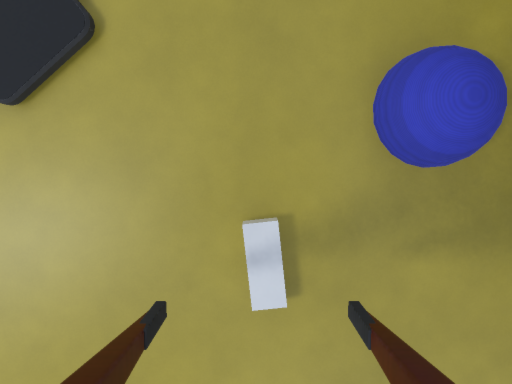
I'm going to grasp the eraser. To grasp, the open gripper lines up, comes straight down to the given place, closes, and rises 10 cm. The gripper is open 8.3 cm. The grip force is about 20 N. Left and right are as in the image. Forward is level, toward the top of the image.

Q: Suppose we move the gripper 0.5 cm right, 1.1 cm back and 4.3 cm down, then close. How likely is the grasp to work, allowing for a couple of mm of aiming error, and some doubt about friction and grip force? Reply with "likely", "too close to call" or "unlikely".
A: too close to call

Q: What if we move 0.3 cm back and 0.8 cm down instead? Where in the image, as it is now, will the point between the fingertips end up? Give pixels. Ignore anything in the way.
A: [257, 306]

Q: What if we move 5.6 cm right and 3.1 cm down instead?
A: [356, 282]

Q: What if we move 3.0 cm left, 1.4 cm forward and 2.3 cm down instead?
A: [200, 263]
